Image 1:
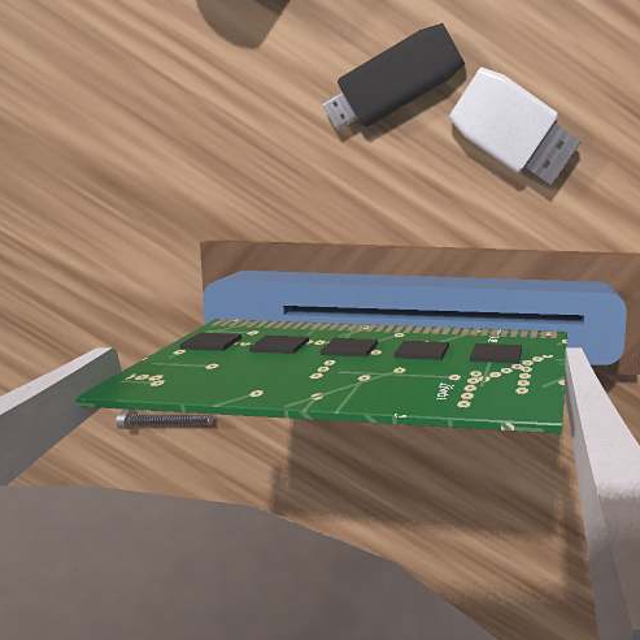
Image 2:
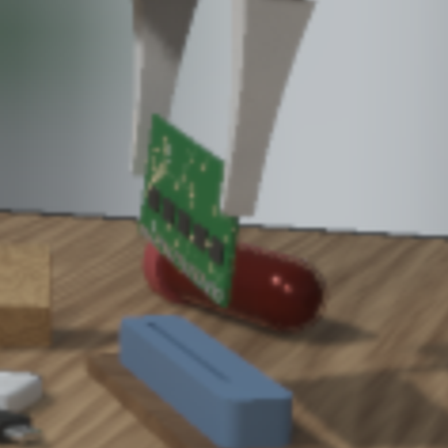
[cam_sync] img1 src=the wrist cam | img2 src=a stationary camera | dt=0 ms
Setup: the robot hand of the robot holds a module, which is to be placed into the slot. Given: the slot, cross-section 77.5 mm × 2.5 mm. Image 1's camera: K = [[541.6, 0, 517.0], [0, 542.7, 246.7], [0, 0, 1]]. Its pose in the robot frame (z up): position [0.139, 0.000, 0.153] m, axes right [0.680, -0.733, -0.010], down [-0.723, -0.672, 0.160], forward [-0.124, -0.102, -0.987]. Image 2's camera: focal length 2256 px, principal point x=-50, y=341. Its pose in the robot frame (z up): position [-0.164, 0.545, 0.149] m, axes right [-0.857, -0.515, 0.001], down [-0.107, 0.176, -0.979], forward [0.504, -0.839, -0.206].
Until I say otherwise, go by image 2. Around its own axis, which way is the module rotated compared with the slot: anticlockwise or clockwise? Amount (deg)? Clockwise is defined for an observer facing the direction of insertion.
Anticlockwise, 2 degrees

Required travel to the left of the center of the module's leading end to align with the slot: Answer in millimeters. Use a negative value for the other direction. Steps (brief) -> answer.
Leading end at x=180, y=267, slot at x=186, y=350
Gap along the axis ≈ 24.4 mm
Pushed straight in, it lands at x=178, y=355
Its miss has a component of 8.1 px to the left
Scale that way ≈ 3.66 px/mm
Offset = 8.1 / 3.66 = 2.2 mm
Final answer: -2.2

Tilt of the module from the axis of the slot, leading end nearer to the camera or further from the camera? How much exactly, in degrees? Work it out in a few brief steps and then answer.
If it were straight, the module would be seen about 80° from end-on
It's seen about 76° from end-on
Its tail end leans 80 - 76 = 4° nearer to the camera, so its leading end points further from the camera
Final answer: Further, 4 degrees

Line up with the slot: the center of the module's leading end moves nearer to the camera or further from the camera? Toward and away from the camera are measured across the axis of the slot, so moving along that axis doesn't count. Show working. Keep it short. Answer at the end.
Image 2: leading end at x=180, y=267, slot at x=186, y=350
Image 1: leading end at x=385, y=328, slot at x=433, y=315
Let g be the gap along the axis, d the offset away from image 2's camera, and s the offset to the right in image 2
s ≈ -2.2 mm
In image 2 it looks 22.3 mm out along the axis: 0.98 g + 0.21 d = 22.3
In image 1 it looks -7.4 mm across the axis (right is positive): 0.98 d + 0.21 s = -7.4
Solving: g = 24.3 mm, d = -7.1 mm
Final answer: Further

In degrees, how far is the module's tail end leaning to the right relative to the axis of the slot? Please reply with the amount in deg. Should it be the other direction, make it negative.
6

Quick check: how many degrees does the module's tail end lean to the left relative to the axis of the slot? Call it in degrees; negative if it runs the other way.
-6
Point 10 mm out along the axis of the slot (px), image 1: x=426, y=327
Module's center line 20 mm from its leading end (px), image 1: x=346, y=371
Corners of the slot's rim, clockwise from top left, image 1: x=286, y=305, x=581, y=315, x=580, y=324, x=286, y=315
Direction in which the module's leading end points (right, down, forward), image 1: [0.11, -0.23, 0.97]
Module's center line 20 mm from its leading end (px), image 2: x=189, y=196
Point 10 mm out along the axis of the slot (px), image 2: x=187, y=315
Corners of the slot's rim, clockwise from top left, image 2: x=146, y=323, x=155, y=323, x=231, y=380, x=222, y=380
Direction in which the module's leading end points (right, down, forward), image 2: [-0.10, 0.95, 0.28]
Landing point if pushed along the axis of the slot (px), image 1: x=409, y=298

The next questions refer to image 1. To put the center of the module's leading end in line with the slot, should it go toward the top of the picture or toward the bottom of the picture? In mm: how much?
Down, 4.3 mm

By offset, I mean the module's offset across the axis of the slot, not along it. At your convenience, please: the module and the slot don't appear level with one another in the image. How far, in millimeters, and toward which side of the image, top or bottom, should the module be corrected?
Toward the bottom, 4.3 mm
